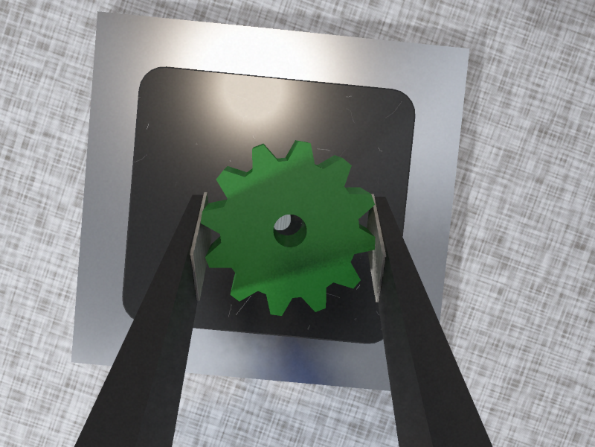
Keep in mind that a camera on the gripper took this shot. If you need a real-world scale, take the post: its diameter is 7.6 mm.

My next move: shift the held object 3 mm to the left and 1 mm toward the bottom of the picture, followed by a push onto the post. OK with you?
Not yet. Swing the held object's back end 2.8° to the left and 7.0° toward the top of the picture, pivoting on its leading end. Then make that move, and push it straight on.
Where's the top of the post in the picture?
(279, 219)
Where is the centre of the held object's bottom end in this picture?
(287, 220)
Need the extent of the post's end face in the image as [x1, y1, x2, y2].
[268, 208, 290, 230]
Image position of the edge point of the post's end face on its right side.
(290, 219)
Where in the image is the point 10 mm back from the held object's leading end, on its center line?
(289, 226)
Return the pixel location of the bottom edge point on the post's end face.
(279, 230)
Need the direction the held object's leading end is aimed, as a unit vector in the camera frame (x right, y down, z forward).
[-0.06, -0.17, 0.98]
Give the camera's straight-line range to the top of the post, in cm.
18.5 cm
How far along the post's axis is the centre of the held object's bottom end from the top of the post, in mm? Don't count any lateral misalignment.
Unclear when looking along the axis: roughly 24 to 43 mm. A side view would settle it.
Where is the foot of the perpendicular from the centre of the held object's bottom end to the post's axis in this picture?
(277, 224)
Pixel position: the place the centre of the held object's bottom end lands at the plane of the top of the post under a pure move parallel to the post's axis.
(288, 216)
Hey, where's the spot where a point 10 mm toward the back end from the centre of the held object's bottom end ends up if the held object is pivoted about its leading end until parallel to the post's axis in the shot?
(287, 222)
